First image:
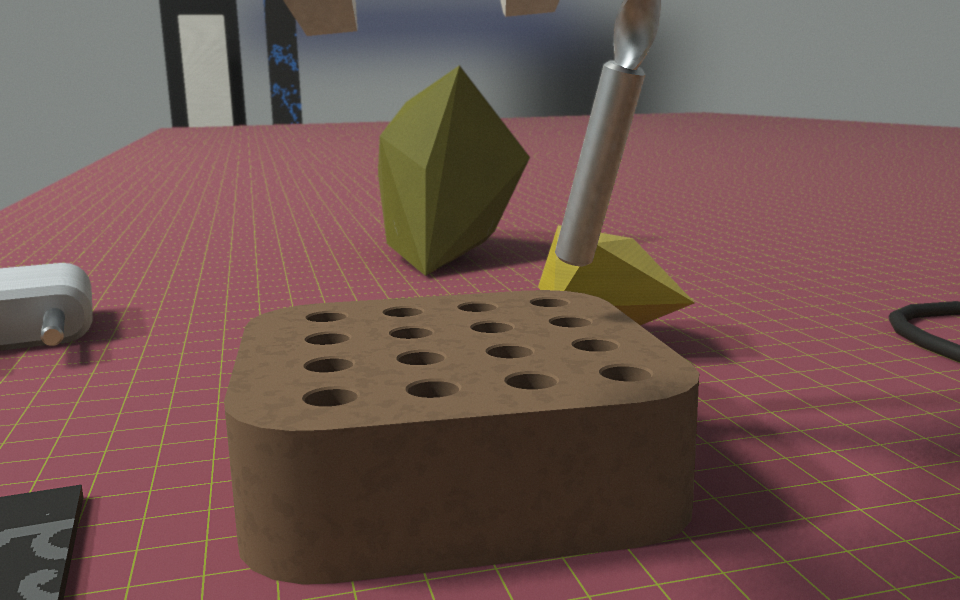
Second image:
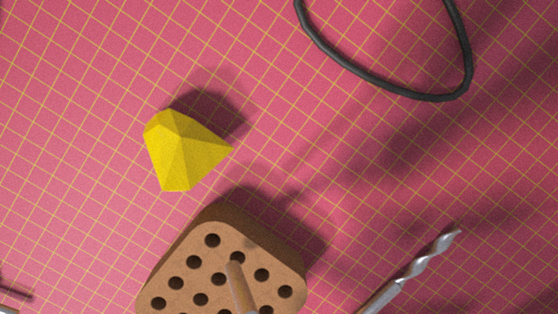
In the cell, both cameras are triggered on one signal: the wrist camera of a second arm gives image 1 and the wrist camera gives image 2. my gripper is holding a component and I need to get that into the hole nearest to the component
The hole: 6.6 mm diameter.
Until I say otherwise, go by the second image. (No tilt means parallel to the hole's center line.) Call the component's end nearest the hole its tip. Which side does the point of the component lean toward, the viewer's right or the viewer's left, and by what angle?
The viewer's left, 16°

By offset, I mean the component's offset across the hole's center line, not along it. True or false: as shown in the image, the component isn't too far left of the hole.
False

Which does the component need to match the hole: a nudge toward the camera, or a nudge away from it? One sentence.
It needs a nudge away from the camera.

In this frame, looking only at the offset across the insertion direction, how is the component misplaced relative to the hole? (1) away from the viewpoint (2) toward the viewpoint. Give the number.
2

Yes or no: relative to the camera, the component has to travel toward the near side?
No
